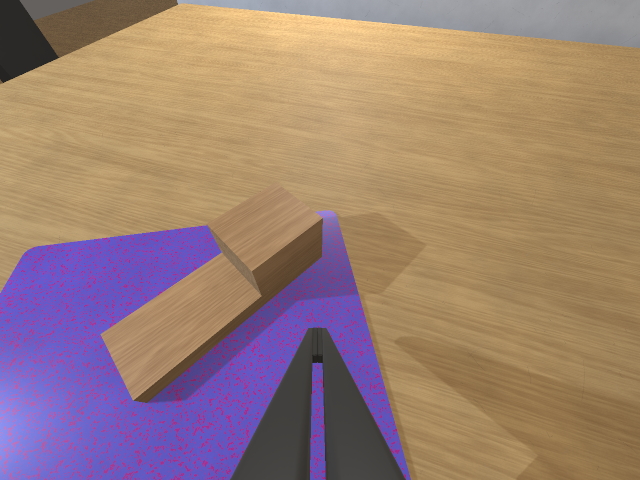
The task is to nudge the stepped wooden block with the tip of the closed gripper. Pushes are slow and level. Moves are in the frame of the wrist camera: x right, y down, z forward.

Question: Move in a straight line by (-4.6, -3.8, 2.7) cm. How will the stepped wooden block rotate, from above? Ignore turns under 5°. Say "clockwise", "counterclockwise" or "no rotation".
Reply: no rotation
